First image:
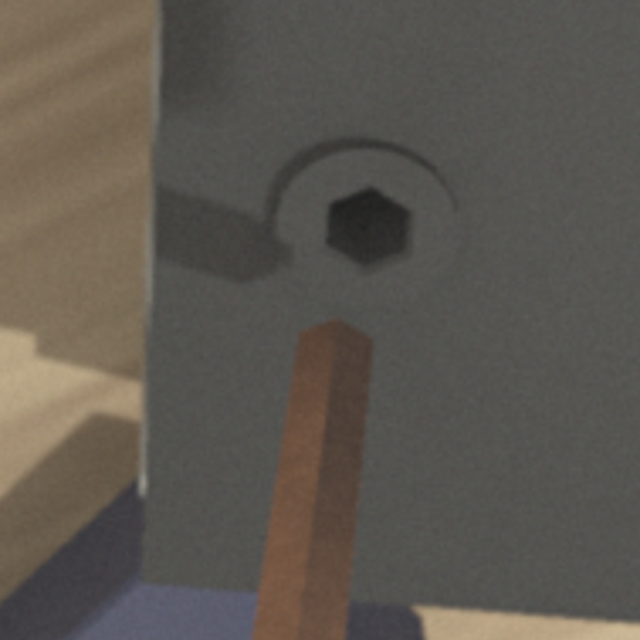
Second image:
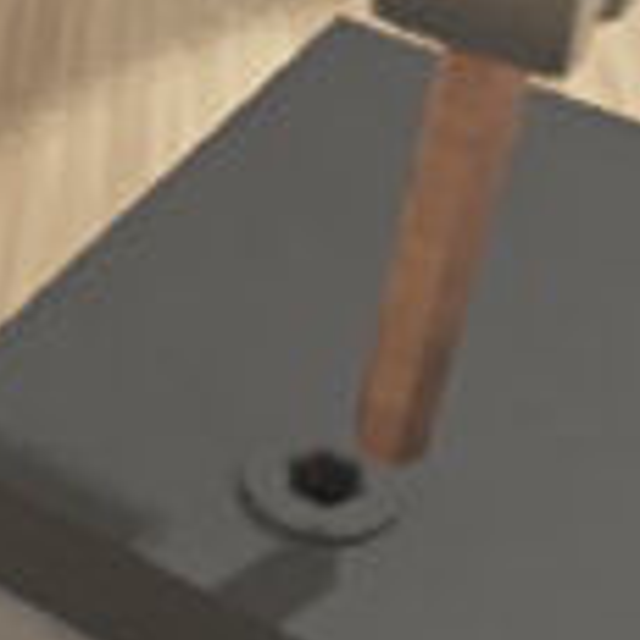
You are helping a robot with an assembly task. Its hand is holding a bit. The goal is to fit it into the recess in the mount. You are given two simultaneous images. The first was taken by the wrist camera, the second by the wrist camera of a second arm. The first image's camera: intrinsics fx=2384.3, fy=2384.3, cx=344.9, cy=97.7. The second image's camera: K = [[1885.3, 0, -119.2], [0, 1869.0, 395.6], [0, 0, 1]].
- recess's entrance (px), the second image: (324, 476)
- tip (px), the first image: (335, 351)
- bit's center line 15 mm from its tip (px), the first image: (318, 488)
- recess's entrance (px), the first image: (366, 230)
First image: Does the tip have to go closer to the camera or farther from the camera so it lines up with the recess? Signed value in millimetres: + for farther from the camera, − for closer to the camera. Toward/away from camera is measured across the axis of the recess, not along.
-5
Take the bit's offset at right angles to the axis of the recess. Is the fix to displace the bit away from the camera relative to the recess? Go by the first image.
No
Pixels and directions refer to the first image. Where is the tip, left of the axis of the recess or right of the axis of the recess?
left
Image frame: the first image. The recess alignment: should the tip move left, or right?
right
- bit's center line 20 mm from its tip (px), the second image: (440, 237)
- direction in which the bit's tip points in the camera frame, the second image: [0.02, 0.70, 0.71]
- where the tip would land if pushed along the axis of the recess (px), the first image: (340, 290)
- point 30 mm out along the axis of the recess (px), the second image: (387, 169)
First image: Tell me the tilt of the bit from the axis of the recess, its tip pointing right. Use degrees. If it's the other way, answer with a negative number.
1.2
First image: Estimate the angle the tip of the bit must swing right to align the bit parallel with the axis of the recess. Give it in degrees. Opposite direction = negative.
-1.2
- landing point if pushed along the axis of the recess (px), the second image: (372, 514)
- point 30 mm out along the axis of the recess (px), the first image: (347, 492)
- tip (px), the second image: (389, 443)
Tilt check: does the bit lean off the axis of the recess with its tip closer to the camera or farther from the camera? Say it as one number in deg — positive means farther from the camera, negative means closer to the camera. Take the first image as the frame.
-0.9
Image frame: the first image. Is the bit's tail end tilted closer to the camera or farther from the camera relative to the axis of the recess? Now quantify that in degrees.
0.9° farther
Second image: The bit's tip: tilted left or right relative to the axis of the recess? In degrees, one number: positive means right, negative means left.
-0.5
